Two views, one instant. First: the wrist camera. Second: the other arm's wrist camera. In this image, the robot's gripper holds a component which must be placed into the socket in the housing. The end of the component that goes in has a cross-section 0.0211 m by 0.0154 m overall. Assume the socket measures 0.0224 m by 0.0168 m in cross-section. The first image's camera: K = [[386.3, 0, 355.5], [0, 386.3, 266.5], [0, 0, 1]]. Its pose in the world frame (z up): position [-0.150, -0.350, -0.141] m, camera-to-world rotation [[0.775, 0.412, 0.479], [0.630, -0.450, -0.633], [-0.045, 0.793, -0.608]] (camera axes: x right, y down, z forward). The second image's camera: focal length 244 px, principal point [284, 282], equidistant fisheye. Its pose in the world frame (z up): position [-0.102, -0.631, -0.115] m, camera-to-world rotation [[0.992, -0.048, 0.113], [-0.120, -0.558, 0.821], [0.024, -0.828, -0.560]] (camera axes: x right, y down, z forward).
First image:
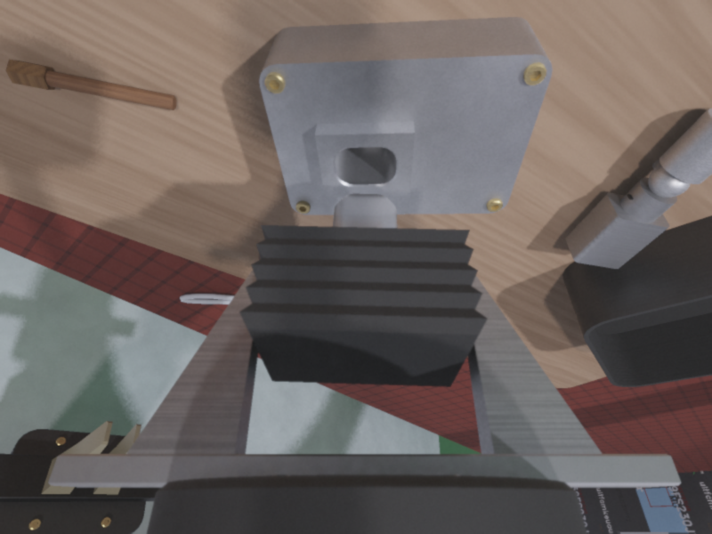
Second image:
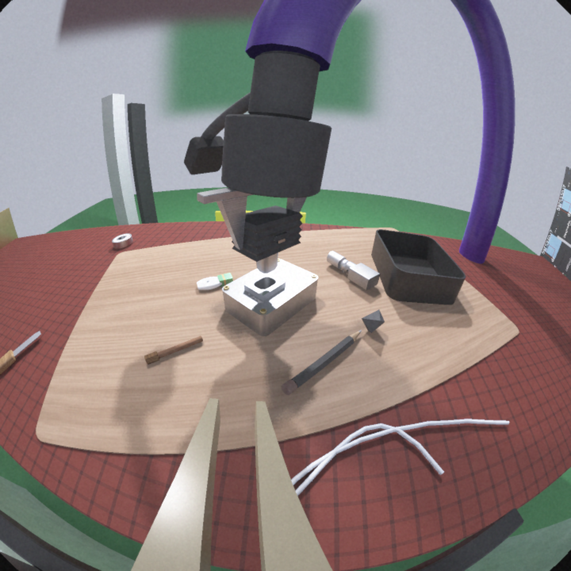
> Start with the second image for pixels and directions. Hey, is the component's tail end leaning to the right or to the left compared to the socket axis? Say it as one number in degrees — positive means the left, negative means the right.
-1
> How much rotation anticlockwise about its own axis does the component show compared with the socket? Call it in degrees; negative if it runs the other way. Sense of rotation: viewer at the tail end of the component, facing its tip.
-3
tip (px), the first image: [365, 207]
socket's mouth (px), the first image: [365, 167]
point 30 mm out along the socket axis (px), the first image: [363, 227]
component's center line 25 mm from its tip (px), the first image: [363, 264]
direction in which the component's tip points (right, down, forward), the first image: [0.03, -0.79, 0.61]
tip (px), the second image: [267, 269]
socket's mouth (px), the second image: [265, 282]
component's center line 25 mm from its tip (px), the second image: [267, 246]
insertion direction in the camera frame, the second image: [-0.02, 0.83, 0.56]
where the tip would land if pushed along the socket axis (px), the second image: [267, 283]
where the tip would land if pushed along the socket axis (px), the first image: [366, 174]
